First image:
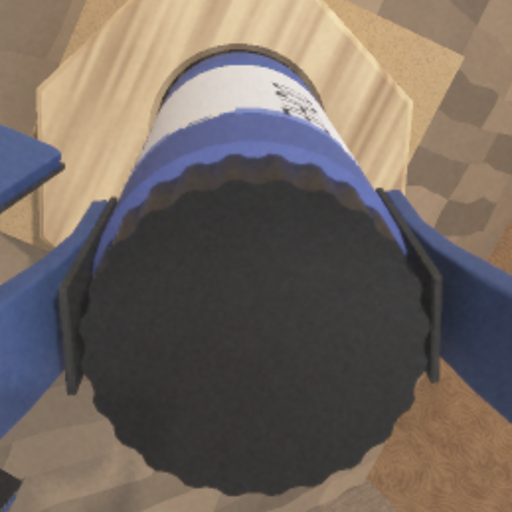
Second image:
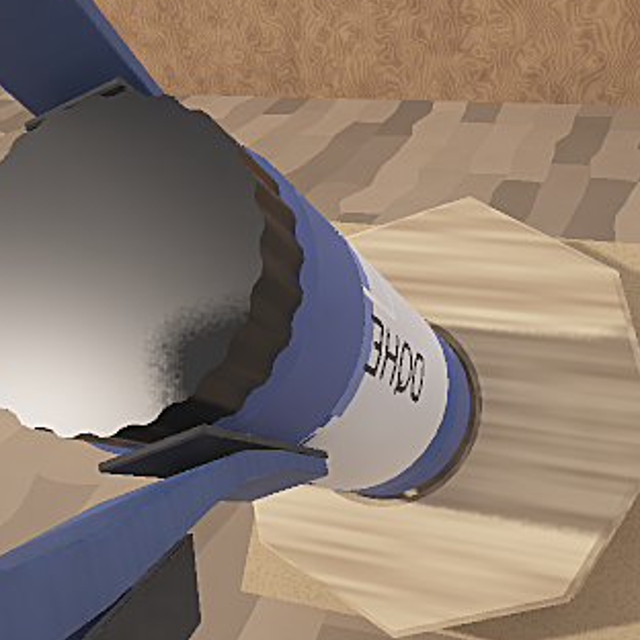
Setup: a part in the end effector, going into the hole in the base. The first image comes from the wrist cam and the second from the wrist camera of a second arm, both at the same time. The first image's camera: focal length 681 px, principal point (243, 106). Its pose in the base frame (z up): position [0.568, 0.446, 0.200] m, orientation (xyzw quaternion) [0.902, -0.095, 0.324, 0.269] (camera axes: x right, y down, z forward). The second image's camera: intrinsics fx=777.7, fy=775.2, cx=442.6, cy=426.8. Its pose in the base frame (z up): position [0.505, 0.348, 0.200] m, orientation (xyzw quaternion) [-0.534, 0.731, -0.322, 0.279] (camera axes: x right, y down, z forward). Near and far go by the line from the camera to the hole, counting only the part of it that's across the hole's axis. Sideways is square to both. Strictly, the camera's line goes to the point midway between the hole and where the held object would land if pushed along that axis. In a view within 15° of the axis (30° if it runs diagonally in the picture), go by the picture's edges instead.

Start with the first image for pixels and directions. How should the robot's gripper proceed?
It's lined up and straight, so push it straight in.
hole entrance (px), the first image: (238, 132)
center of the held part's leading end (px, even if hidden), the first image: (239, 132)
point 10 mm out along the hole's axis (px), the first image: (238, 140)
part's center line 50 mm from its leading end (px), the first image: (243, 184)
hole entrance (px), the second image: (385, 408)
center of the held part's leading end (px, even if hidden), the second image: (383, 406)
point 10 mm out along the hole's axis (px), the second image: (373, 402)
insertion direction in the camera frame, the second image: [0.24, 0.13, 0.96]
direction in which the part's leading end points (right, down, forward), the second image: [0.24, 0.14, 0.96]
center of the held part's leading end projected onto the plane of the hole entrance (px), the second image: (384, 406)
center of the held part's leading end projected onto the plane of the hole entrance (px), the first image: (239, 132)
